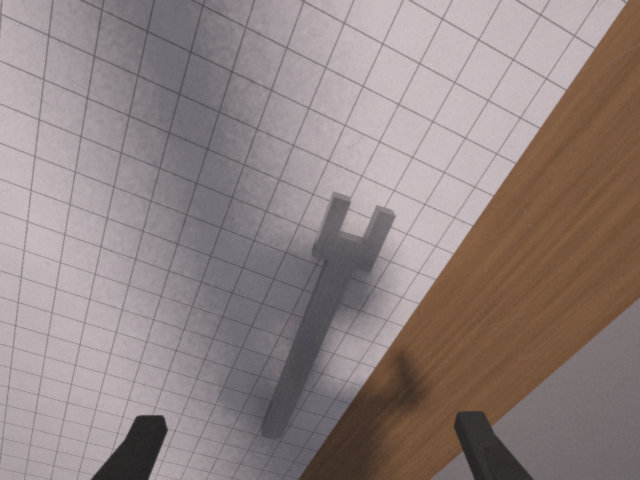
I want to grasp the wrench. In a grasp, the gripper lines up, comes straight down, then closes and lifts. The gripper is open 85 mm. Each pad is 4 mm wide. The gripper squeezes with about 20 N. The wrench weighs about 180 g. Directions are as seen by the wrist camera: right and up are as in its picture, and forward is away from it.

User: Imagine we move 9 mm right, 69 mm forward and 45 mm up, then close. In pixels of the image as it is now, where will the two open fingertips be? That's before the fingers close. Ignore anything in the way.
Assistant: [246, 257] and [420, 257]

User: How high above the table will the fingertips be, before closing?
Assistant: 10 mm

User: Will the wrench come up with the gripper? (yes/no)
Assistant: no

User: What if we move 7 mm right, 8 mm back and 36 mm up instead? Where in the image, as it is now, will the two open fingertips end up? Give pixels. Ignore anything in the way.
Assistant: [182, 304] and [491, 302]

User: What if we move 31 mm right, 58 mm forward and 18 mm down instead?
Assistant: [288, 396] and [473, 394]

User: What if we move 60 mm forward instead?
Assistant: [222, 356] and [406, 354]

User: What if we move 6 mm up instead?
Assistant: [166, 400] and [454, 397]
